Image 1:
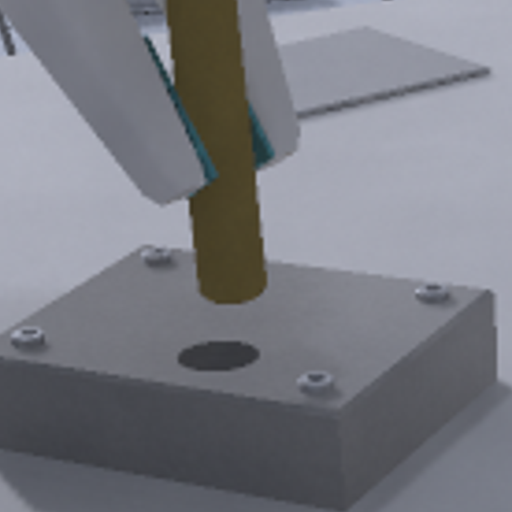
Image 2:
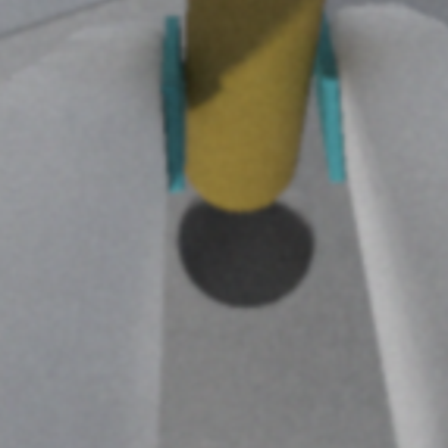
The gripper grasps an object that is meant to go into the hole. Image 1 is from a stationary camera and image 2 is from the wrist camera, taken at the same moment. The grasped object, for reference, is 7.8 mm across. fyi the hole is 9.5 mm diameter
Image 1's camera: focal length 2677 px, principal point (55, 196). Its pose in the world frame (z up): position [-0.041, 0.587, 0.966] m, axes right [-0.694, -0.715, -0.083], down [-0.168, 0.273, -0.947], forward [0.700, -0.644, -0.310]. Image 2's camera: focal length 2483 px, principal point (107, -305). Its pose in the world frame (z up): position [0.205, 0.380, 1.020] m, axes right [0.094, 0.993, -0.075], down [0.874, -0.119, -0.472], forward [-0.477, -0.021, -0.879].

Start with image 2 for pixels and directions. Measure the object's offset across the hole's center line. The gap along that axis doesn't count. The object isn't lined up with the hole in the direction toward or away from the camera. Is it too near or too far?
Too far
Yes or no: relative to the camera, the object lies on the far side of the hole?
Yes
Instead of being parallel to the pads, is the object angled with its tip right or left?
left
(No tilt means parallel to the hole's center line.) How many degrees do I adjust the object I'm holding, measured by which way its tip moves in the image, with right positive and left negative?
3°
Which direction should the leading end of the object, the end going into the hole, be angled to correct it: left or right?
right
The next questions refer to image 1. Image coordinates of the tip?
(233, 293)
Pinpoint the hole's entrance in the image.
(218, 356)
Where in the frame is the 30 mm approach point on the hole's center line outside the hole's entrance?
(201, 105)
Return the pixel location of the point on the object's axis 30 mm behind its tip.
(205, 41)
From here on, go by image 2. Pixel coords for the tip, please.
(239, 157)
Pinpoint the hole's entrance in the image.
(246, 240)
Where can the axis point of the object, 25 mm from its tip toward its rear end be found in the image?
(252, 23)
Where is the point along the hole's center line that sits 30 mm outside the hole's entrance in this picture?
(232, 98)
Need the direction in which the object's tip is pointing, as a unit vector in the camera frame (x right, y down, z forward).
[0.02, 0.47, 0.88]
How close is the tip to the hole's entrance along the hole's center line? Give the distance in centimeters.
0.8 cm
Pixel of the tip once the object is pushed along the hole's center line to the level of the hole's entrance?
(242, 194)
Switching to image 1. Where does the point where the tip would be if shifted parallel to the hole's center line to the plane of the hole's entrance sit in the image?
(238, 362)
